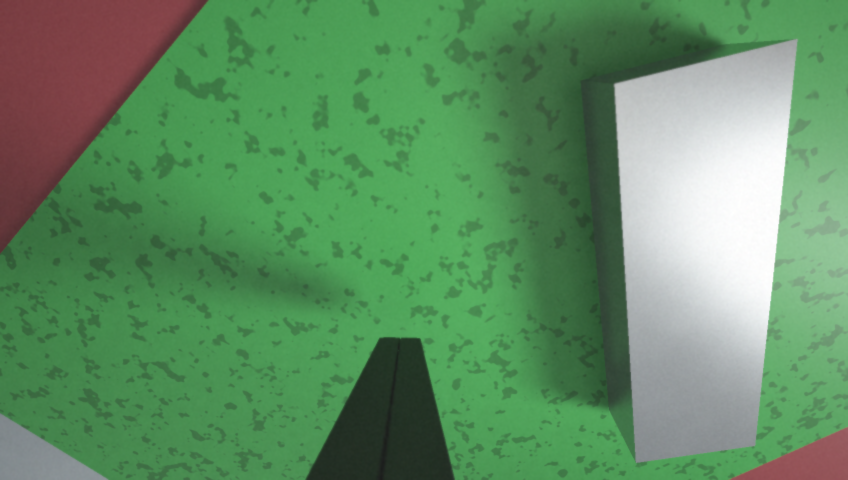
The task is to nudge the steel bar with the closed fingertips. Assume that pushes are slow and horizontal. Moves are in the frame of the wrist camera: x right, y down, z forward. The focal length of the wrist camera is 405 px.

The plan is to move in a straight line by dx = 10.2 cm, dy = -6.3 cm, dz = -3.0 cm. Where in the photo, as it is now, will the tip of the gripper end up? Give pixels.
[782, 136]

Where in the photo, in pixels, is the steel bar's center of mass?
[675, 279]

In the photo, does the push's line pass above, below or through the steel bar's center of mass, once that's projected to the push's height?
Above it

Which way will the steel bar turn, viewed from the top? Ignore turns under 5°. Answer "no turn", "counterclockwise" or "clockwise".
clockwise
